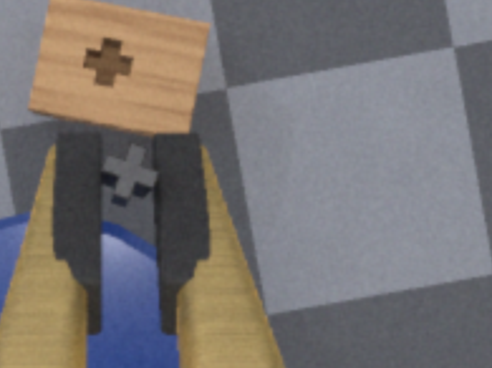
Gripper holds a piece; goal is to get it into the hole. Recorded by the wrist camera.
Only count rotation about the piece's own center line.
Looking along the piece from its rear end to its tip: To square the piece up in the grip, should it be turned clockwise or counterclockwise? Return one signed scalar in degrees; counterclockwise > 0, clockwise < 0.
19
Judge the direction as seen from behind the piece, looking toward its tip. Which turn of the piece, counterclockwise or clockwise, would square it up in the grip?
counterclockwise
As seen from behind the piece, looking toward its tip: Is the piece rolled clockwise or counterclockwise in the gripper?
clockwise
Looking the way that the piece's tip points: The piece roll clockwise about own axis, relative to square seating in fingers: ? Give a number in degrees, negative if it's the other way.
19
